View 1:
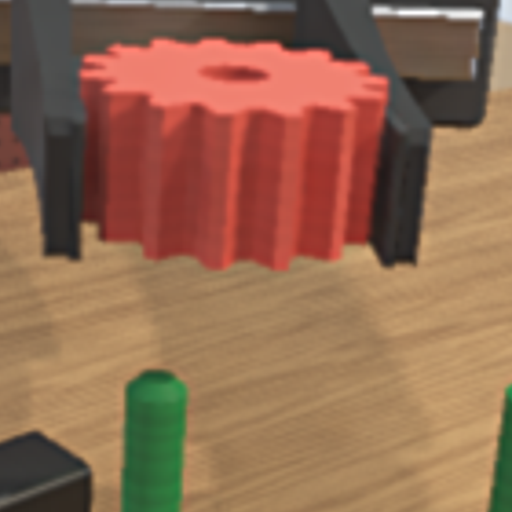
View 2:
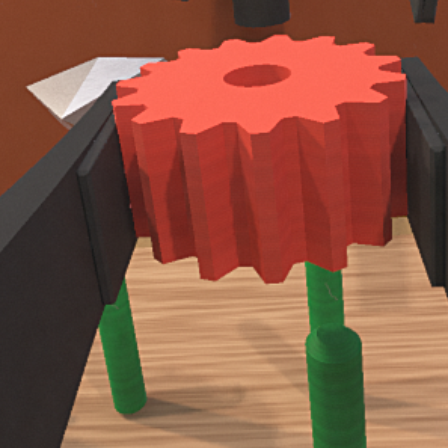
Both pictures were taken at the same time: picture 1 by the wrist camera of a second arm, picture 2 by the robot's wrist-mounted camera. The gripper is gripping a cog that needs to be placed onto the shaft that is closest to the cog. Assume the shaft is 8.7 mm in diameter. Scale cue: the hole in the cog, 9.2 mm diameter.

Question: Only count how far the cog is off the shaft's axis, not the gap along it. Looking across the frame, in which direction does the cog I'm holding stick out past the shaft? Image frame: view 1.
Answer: To the right.
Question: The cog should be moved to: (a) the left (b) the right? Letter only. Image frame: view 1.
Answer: a
